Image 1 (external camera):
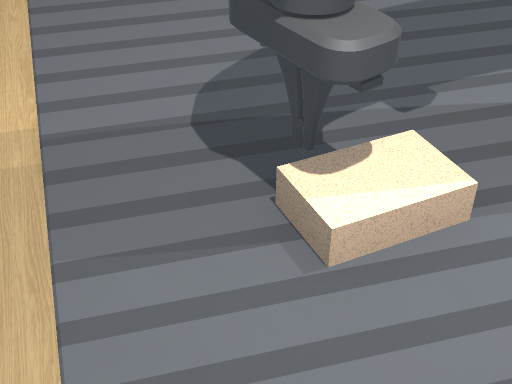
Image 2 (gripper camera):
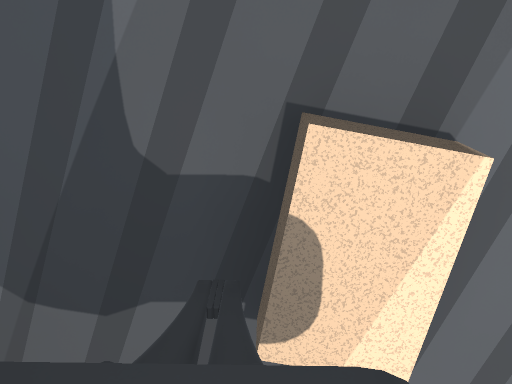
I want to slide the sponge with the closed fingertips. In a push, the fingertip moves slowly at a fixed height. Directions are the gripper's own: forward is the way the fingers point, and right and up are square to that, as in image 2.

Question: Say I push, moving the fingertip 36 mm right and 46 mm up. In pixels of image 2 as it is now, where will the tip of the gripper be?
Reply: (312, 175)

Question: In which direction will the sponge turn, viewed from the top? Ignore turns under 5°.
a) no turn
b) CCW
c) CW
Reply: c

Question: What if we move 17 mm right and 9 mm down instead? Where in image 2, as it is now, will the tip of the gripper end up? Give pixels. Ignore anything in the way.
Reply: (260, 304)

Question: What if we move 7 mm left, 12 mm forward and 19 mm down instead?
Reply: (208, 306)

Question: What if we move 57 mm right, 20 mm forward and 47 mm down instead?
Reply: (344, 346)

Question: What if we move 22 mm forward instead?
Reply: (224, 258)
